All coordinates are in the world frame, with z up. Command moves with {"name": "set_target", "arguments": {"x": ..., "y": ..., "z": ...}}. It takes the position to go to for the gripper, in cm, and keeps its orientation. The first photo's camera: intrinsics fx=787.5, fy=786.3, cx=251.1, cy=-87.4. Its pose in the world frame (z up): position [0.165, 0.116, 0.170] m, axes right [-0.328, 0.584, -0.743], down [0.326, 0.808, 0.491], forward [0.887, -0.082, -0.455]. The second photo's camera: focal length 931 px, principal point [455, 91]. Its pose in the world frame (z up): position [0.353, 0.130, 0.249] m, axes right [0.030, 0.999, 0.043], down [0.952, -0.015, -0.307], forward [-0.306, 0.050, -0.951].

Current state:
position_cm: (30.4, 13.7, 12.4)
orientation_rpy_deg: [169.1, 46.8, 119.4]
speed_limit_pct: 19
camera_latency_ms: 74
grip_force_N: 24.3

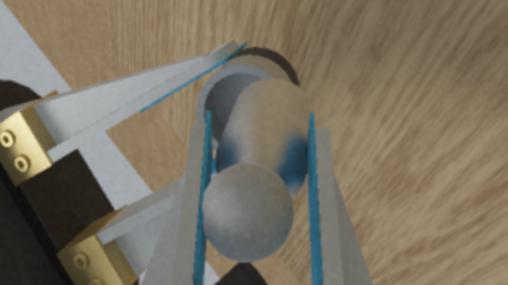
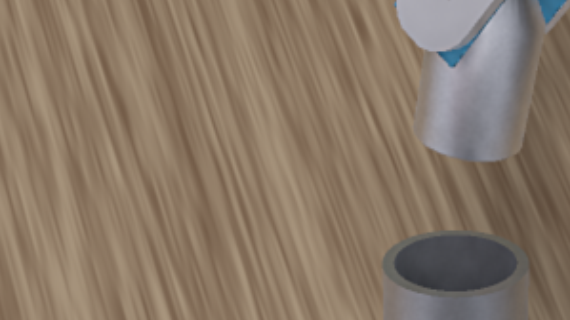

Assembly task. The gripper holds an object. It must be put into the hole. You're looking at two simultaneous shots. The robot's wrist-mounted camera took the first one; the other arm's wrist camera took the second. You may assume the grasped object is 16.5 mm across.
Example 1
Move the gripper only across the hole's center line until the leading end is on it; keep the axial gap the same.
{"name": "set_target", "arguments": {"x": 30.9, "y": 13.5, "z": 13.2}}
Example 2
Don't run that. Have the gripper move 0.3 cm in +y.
{"name": "set_target", "arguments": {"x": 30.4, "y": 14.0, "z": 12.4}}
